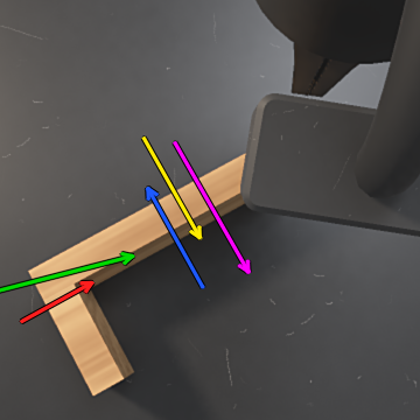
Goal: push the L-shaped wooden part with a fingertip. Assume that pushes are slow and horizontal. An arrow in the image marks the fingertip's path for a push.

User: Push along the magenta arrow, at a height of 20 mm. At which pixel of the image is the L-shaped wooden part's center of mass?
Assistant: (153, 248)

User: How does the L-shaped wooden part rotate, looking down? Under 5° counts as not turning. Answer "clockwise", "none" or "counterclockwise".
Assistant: clockwise
